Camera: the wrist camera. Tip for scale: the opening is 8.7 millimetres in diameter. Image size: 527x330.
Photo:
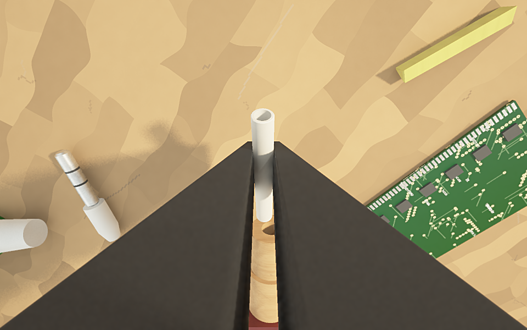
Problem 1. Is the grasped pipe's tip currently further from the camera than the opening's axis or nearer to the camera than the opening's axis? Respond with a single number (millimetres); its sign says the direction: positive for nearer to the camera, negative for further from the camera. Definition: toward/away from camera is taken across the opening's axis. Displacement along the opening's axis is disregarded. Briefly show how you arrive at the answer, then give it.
Tip at (264, 215), opening at (271, 228)
Gap along the axis ≈ 4.9 mm
Pushed straight in, it lands at (264, 223)
Its miss has a component of 4.3 px further from the camera
Scale that way ≈ 1.5 px/mm
Offset = 4.3 / 1.5 = 2.9 mm
Answer: -2.9
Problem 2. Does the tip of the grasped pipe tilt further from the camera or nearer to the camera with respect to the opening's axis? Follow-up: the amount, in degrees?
20 degrees further
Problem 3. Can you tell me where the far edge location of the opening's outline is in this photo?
(271, 221)
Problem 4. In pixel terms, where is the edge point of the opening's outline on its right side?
(281, 228)
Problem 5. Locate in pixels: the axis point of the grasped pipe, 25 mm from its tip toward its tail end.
(263, 179)
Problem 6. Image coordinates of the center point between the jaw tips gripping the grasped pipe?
(263, 161)
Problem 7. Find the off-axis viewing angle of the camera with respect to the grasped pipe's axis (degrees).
31
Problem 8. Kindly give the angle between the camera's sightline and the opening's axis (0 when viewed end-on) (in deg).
49
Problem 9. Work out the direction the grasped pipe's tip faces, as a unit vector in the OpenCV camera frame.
[0.01, 0.67, 0.75]
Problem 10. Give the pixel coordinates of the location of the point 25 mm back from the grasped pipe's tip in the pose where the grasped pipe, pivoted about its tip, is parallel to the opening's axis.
(264, 165)
